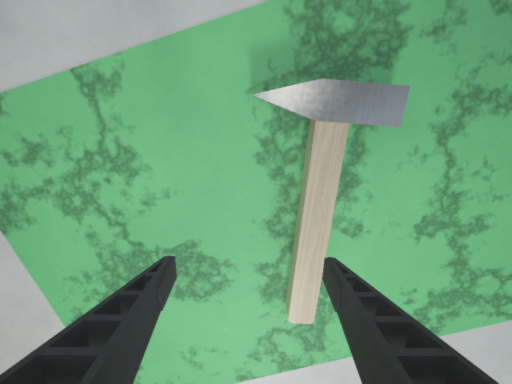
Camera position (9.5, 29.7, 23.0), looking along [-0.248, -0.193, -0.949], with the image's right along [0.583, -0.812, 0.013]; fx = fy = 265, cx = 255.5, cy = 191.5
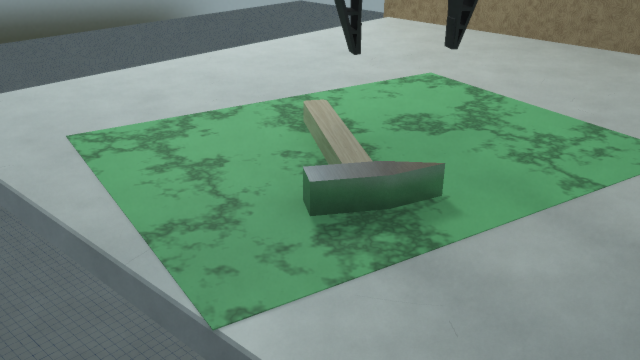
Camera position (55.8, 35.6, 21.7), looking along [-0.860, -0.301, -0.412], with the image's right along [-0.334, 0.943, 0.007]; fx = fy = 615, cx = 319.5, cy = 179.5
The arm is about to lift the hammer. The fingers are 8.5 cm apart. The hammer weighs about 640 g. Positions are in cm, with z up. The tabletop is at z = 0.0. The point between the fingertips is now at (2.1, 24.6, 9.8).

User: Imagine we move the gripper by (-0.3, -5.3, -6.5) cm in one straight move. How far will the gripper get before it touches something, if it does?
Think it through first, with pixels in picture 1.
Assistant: Path of the gripper's tip: (250, 267) to (299, 256)
Height above the table: 9.8 cm to 3.3 cm
Nothing is in the way.
Answer: All the way

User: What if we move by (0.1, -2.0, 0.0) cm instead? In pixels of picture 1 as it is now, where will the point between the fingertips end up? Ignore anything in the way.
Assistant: (278, 283)

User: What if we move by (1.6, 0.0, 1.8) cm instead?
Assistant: (267, 266)

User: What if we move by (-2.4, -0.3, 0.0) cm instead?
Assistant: (230, 298)

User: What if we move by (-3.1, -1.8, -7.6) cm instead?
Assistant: (247, 251)

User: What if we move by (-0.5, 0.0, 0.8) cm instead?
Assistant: (244, 282)

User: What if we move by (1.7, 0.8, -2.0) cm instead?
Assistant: (255, 223)

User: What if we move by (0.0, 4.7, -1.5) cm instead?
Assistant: (186, 214)

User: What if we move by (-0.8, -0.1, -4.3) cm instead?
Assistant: (246, 241)
